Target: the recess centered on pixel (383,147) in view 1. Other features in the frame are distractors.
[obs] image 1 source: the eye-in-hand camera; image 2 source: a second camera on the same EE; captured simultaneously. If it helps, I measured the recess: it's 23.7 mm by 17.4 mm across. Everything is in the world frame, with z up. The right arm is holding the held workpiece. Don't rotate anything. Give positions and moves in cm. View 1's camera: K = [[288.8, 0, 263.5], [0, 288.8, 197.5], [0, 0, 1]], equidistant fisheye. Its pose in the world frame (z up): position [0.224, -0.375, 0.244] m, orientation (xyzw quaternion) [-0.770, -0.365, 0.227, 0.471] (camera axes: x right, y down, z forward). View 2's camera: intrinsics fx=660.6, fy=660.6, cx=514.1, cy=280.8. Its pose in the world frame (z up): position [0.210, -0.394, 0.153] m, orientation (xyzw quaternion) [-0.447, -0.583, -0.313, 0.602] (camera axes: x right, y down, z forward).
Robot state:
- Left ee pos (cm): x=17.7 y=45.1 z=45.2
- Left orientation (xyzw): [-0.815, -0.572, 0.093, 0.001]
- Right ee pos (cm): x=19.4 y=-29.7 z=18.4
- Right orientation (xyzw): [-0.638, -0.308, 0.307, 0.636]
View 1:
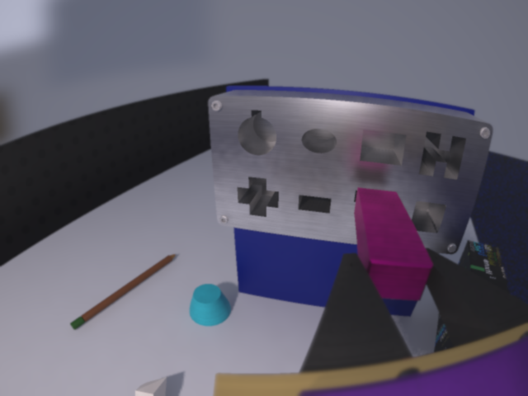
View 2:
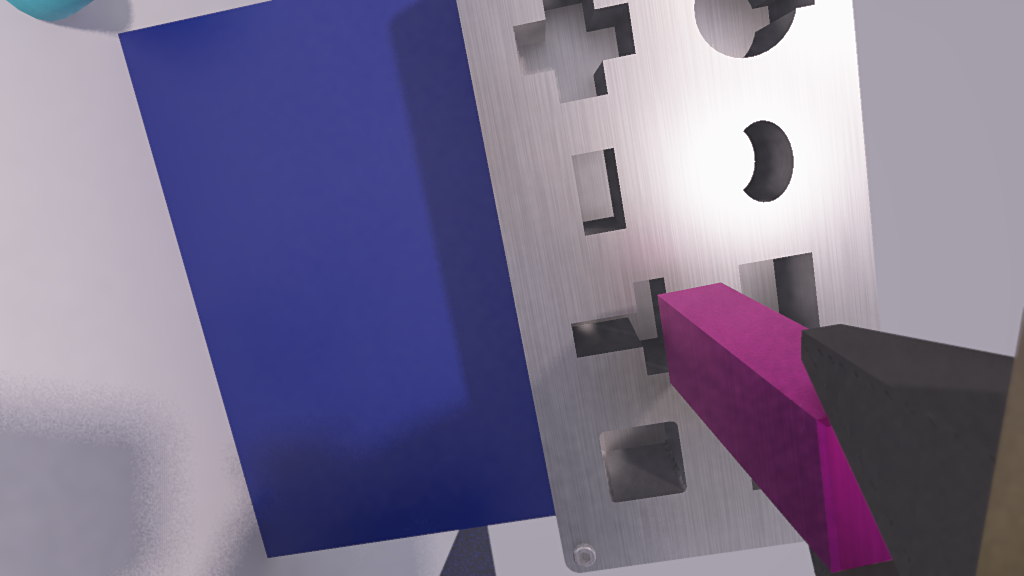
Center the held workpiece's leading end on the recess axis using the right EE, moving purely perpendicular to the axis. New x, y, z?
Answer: x=19.6 y=-29.6 z=20.8

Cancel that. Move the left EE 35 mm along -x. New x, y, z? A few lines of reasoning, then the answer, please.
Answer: Now at x=17.7 y=45.1 z=45.2
Move by x=-3.5 y=0.0 z=0.0
x: 17.7 - 3.5 = 14.2
y: 45.1 + 0.0 = 45.1
z: 45.2 + 0.0 = 45.2
Answer: x=14.2 y=45.1 z=45.2
